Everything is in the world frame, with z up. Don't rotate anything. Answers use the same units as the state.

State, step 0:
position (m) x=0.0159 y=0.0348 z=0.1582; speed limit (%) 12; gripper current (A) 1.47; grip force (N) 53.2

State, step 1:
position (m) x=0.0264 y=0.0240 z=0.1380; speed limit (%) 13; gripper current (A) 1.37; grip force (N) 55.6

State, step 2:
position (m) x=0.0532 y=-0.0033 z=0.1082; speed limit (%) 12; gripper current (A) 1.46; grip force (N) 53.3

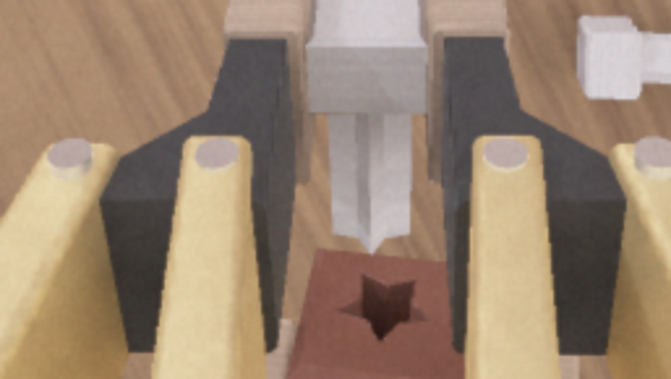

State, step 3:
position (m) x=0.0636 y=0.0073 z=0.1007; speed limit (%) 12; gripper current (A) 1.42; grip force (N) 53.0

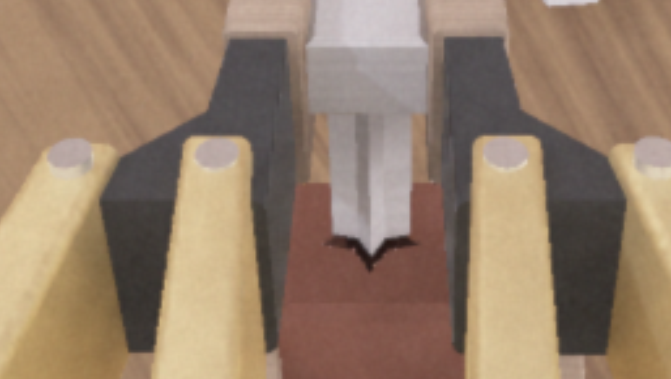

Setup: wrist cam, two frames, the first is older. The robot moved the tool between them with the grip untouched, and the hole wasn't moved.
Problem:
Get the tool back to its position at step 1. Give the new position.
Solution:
x=0.0264 y=0.0240 z=0.1380
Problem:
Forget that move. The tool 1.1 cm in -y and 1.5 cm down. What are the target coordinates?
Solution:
x=0.0636 y=-0.0037 z=0.0857
